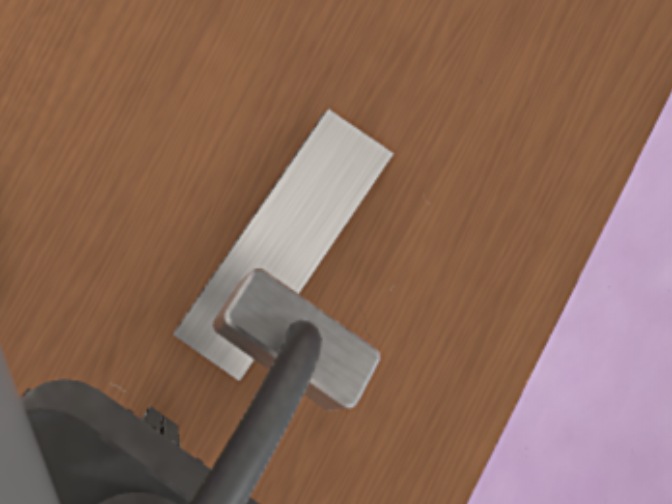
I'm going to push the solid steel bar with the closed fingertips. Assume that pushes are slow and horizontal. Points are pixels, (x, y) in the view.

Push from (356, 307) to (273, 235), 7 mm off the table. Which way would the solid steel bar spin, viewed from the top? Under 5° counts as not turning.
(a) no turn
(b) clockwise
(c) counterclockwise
a
